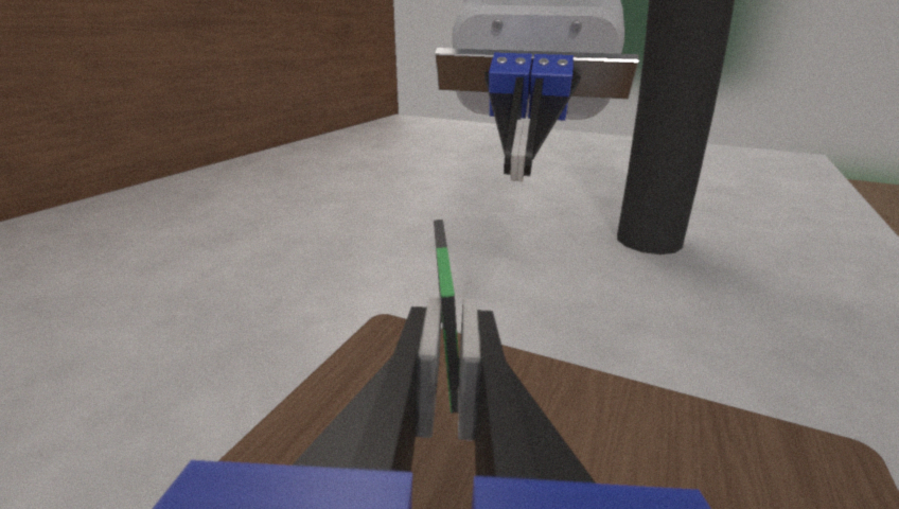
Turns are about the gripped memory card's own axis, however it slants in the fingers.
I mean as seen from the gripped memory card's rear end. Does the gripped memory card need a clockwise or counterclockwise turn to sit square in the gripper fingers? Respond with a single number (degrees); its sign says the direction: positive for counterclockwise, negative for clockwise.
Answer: -6
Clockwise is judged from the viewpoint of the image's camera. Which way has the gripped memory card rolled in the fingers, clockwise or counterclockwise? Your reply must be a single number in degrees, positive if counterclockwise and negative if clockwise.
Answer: +6
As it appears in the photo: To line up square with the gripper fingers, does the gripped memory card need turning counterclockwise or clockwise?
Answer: Clockwise
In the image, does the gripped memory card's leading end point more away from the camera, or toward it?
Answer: Away
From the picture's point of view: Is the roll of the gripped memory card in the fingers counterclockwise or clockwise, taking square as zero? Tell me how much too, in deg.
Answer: 6 degrees counterclockwise
